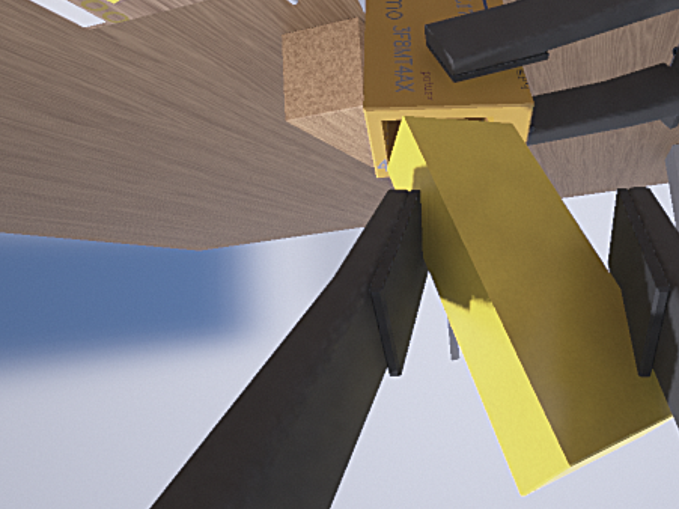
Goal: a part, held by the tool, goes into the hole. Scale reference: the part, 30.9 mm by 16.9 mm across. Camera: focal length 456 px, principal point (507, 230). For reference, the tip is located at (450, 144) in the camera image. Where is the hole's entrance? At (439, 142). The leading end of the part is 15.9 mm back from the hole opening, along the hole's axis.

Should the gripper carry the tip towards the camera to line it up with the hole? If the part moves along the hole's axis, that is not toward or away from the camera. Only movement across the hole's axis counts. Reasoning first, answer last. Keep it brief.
Tip at (450, 144), hole at (439, 142)
Gap along the axis ≈ 15.9 mm
Pushed straight in, it lands at (445, 105)
Its miss has a component of 36.3 px towards the camera
Scale that way ≈ 2.63 px/mm
Offset = 36.3 / 2.63 = 13.8 mm
Answer: no

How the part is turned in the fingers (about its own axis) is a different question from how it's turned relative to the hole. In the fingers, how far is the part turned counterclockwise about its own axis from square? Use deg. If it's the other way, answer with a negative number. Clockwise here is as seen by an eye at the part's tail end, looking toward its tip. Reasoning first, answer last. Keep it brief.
Across its tip, its midline runs from (394, 142) to (499, 146)
Square in the fingers, that would run from (394, 164) to (504, 126)
So it's rolled about 27° clockwise
Answer: -27

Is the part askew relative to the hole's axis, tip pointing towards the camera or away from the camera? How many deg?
towards, 1 degree

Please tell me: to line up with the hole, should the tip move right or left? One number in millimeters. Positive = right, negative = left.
-3.1

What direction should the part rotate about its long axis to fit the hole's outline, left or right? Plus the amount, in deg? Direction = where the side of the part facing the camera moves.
left, 19 degrees

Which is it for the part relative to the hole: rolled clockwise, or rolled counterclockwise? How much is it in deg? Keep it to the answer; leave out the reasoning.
clockwise, 19 degrees

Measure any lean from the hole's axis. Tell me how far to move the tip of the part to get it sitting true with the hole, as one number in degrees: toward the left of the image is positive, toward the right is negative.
-15°

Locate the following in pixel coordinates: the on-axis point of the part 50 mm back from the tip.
(536, 305)

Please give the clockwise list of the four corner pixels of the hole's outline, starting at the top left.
(381, 120), (493, 116), (489, 160), (388, 165)

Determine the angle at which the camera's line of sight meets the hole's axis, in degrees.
43 degrees

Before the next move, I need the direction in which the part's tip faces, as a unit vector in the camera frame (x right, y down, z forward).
[-0.42, -0.76, 0.50]

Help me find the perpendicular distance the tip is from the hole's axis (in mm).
14.1 mm
